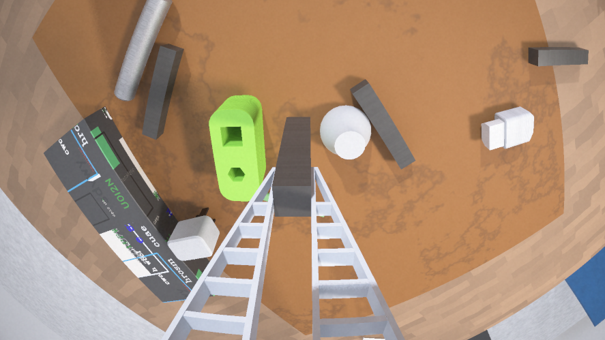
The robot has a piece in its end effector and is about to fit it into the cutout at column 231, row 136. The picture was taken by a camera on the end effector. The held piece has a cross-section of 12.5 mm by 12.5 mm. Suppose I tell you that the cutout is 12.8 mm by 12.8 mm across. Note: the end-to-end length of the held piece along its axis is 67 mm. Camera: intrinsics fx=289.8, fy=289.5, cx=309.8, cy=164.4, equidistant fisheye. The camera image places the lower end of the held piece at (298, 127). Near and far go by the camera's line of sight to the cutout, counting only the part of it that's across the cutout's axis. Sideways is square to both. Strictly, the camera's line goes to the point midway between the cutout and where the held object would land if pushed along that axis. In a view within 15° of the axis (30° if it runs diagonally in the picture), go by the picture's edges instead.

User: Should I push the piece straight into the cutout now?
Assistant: No. Move the piece 33.6 mm left and 24.6 mm away from the camera. Then push it straight in.
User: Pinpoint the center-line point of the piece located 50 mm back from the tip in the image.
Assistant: (294, 176)
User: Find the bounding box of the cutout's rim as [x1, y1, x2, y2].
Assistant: [220, 126, 242, 146]
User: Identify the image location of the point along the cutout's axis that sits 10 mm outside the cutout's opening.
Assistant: (227, 143)
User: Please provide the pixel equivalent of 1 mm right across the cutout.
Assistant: 1.7
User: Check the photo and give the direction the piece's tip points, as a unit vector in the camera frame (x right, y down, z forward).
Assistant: [0.00, -0.48, 0.88]
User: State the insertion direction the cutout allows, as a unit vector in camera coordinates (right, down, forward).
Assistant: [0.00, -0.48, 0.88]
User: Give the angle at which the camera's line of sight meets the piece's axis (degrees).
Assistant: 21°
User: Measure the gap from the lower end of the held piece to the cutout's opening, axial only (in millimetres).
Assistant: 11.2 mm
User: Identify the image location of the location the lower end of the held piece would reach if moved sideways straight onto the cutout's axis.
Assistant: (226, 144)
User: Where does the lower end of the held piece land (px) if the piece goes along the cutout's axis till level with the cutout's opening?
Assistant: (299, 120)
